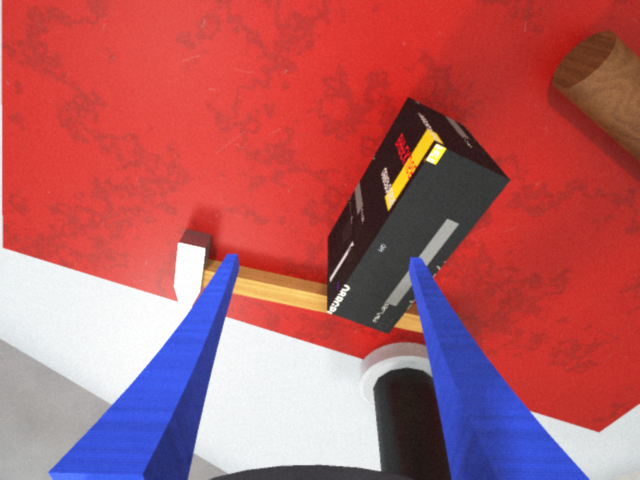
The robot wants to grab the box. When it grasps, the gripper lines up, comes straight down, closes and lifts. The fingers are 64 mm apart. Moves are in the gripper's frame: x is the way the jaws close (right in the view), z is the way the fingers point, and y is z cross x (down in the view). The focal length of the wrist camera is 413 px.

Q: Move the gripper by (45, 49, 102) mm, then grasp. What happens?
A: It's held firmly, and lifts cleanly.

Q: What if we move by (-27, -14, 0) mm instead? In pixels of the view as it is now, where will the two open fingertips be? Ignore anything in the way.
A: (159, 227) and (338, 230)

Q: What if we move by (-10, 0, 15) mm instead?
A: (220, 238) and (379, 241)

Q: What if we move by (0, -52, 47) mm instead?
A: (247, 85) and (407, 87)

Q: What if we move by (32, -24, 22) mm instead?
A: (325, 177) and (492, 180)
